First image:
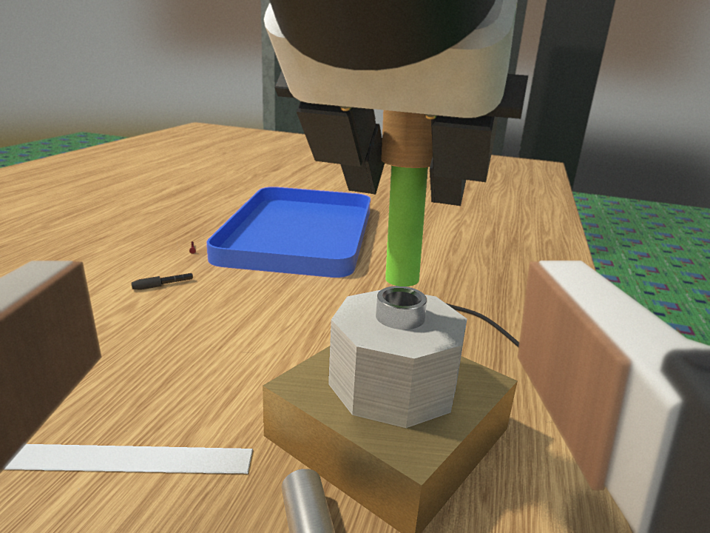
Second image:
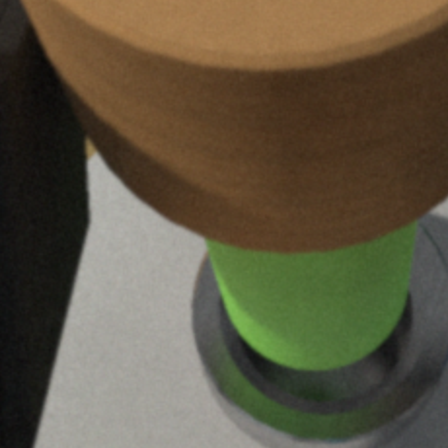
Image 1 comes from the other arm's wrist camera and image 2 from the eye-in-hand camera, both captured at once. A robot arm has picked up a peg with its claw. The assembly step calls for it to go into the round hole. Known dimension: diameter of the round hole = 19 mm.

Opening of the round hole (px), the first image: (402, 296)
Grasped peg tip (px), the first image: (402, 279)
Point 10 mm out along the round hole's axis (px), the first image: (403, 280)
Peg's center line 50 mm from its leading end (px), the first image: (407, 191)
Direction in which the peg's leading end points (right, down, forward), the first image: [-0.02, 0.92, 0.40]
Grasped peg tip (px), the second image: (314, 276)
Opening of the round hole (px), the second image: (324, 308)
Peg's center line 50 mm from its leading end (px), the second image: (300, 111)
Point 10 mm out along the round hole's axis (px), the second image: (325, 286)
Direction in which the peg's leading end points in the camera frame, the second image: [0.04, 0.37, 0.93]
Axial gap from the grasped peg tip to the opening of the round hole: 10 mm
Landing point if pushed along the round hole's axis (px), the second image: (313, 299)
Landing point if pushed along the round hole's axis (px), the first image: (400, 295)
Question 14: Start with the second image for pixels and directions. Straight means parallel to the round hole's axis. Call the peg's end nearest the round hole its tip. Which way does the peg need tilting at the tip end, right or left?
Left
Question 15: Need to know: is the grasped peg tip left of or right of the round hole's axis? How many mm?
Left, 1 mm
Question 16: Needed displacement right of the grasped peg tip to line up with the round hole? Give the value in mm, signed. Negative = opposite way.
1
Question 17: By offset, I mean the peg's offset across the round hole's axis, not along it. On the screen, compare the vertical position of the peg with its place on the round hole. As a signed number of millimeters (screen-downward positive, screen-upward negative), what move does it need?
+1 mm
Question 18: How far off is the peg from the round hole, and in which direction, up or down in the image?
1 mm up
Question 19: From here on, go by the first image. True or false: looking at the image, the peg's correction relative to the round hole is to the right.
True
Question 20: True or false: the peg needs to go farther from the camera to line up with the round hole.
False
